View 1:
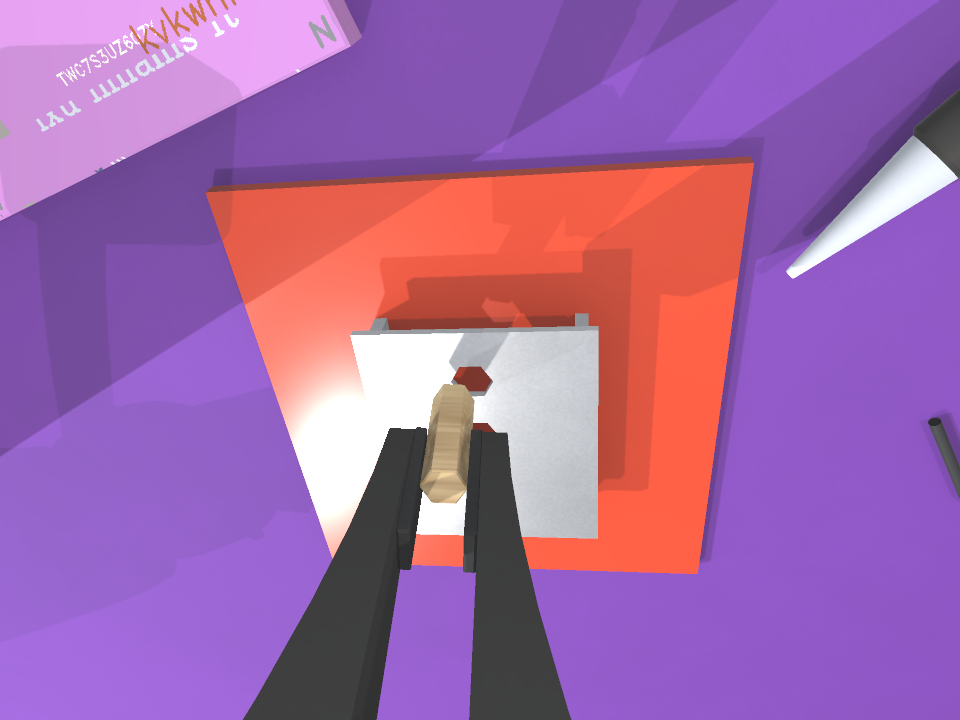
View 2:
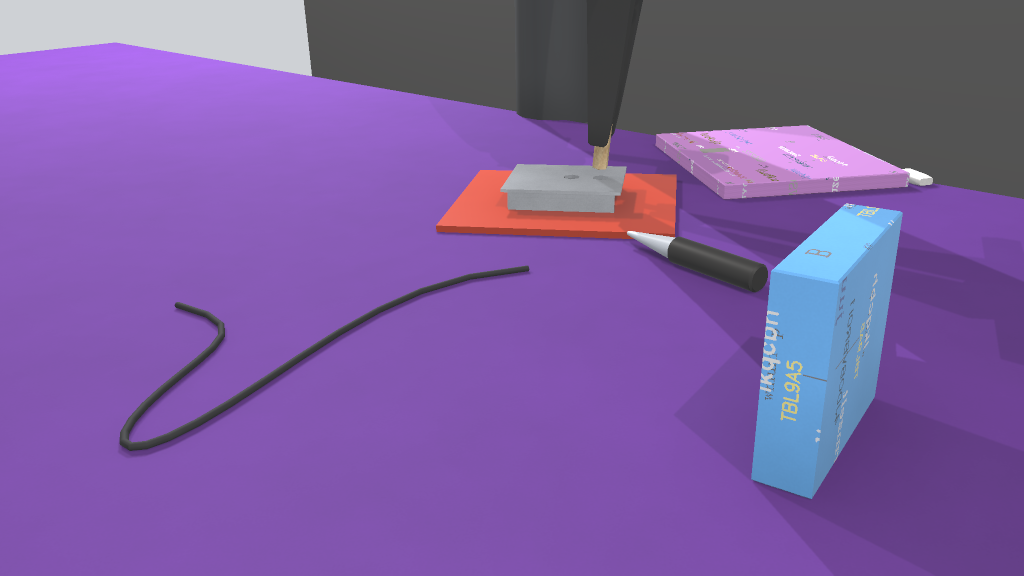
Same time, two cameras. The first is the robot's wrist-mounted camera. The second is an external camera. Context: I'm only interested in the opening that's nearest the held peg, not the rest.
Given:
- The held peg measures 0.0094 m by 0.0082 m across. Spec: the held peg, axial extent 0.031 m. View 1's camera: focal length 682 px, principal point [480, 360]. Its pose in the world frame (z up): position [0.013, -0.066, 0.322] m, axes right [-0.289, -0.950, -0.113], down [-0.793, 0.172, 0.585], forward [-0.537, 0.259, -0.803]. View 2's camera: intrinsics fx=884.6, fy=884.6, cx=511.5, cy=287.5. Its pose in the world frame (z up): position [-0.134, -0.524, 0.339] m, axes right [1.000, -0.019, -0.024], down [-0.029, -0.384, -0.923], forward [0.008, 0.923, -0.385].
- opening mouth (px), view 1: [472, 381]
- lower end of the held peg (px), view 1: [453, 398]
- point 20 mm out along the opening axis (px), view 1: [460, 440]
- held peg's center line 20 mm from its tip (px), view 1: [447, 453]
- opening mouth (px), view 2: [600, 177]
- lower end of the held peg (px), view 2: [599, 167]
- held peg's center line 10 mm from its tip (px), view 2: [601, 151]
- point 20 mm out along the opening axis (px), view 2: [601, 144]
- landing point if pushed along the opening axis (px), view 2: [599, 176]
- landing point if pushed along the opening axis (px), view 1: [457, 384]

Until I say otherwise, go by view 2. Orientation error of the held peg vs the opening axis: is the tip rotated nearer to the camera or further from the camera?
further

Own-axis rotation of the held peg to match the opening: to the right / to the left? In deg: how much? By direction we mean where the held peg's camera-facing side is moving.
right, 6.9°

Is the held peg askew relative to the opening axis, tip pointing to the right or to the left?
left

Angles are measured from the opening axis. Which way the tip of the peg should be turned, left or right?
It should be turned to the right.

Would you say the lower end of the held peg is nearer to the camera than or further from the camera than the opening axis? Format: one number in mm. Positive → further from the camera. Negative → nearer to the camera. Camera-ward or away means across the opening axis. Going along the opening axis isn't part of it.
3.7

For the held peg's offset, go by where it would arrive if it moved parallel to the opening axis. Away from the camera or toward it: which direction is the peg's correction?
Toward the camera.

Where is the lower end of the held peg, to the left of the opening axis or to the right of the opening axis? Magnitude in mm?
left, 0.5 mm
